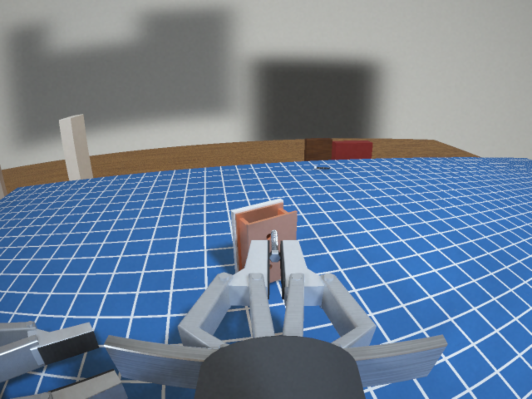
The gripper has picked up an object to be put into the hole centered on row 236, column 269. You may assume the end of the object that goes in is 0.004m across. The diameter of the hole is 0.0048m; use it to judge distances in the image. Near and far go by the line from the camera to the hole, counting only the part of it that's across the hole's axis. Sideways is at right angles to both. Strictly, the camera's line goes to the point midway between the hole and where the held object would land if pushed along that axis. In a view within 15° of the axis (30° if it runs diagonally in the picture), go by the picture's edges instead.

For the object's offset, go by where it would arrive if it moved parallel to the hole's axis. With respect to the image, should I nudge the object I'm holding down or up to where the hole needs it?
down
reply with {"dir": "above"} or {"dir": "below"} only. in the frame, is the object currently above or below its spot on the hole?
{"dir": "above"}
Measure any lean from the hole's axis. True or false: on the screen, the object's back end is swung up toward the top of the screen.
False
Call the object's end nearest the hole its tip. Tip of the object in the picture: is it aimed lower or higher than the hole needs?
higher
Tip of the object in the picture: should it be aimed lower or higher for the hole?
lower
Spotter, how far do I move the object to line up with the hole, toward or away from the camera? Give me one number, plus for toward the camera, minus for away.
-8.0 mm
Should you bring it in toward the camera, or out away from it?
Out away from it
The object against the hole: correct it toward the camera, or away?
away
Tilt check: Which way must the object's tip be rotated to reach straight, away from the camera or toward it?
The tip must be rotated 21.1° toward the camera.
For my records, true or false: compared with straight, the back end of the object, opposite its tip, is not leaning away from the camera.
True
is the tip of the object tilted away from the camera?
yes
